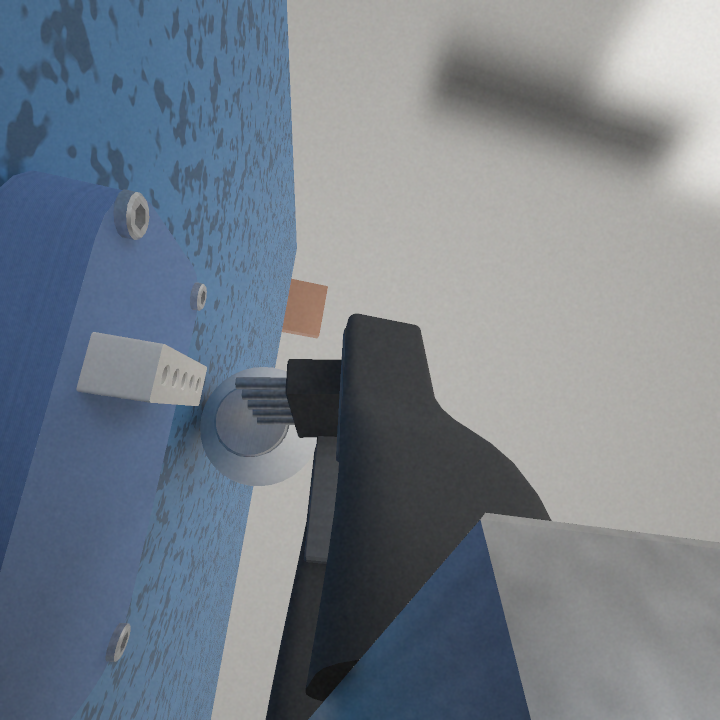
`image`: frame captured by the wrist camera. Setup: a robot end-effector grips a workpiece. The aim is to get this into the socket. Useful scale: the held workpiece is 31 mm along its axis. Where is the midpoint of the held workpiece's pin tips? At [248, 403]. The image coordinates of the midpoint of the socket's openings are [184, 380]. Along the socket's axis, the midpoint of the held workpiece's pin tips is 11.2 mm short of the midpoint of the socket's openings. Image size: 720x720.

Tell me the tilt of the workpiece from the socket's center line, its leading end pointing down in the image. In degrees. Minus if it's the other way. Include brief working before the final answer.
Leading end at [248, 403]
10 mm back along its center line: [301, 404]
If it were straight, that would be at [301, 412]
The difference has a component of 8.2 px up in the image
At about 5.27 px/mm, that's 8.2 / 5.27 = 1.6 mm
Its rear end leans asin(1.6 / 10) = 9° that way, so its leading end points down in the image
So: 9

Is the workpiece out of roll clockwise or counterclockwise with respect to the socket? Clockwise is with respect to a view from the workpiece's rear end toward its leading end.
Clockwise

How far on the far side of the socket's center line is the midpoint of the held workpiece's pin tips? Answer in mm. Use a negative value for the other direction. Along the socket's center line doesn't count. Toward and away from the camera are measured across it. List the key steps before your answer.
Leading end at [248, 403], socket at [184, 380]
Gap along the axis ≈ 11.2 mm
Pushed straight in, it lands at [186, 394]
Its miss has a component of 5.3 px away from the camera
Scale that way ≈ 1.55 px/mm
Offset = 5.3 / 1.55 = 3.4 mm
So: 3.4

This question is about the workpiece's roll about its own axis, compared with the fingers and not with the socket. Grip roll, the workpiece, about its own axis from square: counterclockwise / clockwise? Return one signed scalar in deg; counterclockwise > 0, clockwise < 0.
24

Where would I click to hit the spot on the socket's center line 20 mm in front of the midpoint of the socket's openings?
[297, 399]

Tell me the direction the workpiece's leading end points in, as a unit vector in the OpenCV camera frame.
[-1.00, -0.01, -0.07]

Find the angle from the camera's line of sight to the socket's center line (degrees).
75

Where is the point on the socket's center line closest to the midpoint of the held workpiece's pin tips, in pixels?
[248, 391]
